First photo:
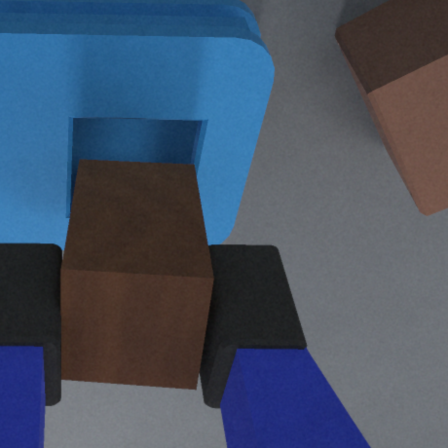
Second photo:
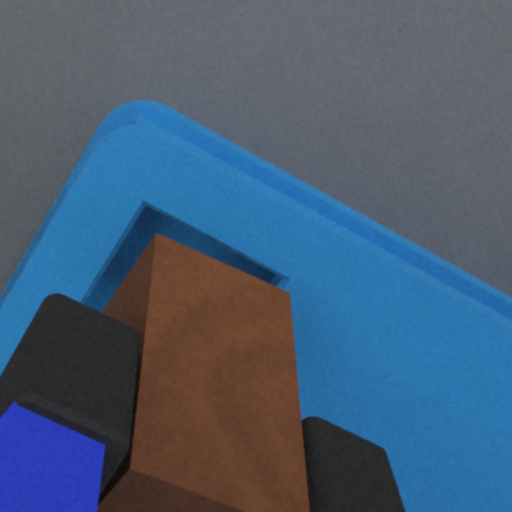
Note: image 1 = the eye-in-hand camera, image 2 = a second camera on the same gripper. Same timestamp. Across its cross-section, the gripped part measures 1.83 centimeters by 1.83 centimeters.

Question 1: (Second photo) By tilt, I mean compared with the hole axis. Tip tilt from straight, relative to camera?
13° toward the camera.

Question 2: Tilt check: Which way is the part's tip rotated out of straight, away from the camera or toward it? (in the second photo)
The tip is rotated 13° toward the camera.

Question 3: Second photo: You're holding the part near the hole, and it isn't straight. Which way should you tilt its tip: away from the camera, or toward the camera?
away

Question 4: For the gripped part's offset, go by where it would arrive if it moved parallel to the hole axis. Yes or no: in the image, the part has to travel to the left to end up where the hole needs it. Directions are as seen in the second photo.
Yes

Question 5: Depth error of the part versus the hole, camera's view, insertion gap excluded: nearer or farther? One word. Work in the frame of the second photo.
nearer

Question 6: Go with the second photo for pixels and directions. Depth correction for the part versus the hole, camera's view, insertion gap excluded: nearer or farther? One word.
farther

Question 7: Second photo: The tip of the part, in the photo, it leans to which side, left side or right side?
right

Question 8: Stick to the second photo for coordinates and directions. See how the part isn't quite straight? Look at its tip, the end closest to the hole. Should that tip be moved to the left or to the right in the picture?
Left

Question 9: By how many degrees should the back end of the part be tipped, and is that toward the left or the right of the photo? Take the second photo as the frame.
2°, toward the right.
